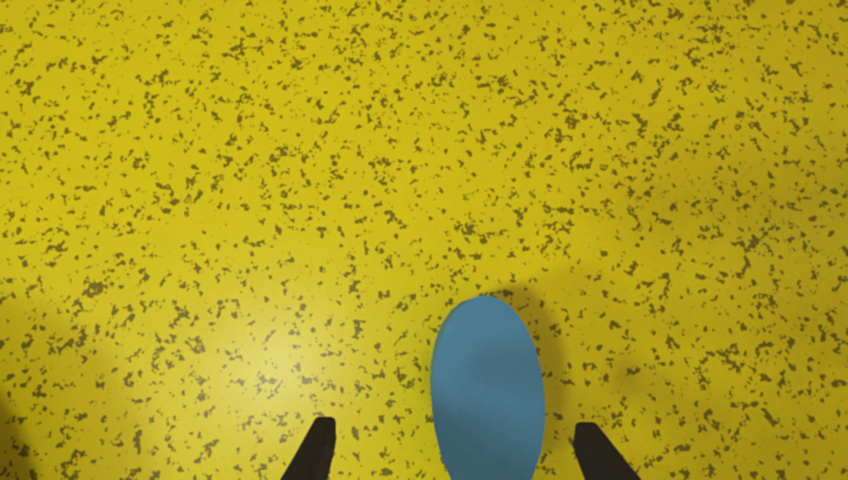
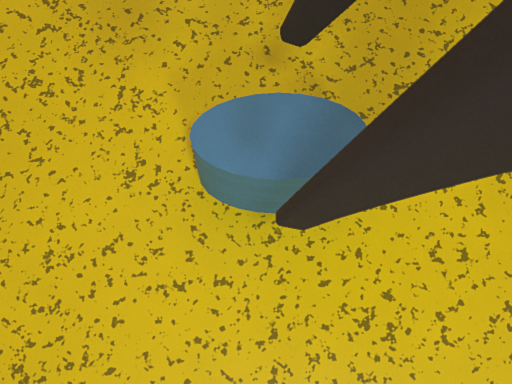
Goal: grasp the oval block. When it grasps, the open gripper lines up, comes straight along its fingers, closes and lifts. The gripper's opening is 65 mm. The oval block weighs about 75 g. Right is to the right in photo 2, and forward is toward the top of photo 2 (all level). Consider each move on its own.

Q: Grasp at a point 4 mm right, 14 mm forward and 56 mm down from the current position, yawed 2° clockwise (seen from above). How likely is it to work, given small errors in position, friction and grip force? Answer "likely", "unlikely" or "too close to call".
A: likely

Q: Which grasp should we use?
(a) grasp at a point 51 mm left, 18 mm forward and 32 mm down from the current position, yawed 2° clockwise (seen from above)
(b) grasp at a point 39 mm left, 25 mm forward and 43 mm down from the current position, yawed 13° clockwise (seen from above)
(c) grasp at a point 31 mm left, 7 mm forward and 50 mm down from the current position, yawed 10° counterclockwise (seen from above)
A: (c)

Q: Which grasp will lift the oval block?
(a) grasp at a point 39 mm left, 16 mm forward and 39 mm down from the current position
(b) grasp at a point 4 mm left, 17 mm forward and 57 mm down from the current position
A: (b)

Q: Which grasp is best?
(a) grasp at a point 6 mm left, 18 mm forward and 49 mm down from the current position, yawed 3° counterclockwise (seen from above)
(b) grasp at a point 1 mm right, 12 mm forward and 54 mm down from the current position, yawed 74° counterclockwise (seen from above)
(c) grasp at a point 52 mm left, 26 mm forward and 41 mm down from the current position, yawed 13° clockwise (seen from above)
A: (a)

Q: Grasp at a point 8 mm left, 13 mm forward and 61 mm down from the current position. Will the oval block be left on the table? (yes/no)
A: no

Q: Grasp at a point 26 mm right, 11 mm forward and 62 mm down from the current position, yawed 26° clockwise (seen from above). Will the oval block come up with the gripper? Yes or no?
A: No

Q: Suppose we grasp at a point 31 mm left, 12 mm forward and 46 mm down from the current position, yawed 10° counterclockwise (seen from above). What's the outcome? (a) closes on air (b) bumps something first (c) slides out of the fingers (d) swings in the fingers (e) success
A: e

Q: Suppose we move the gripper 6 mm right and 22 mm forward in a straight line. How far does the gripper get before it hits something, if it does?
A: All the way

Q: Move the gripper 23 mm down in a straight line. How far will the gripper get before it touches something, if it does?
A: All the way
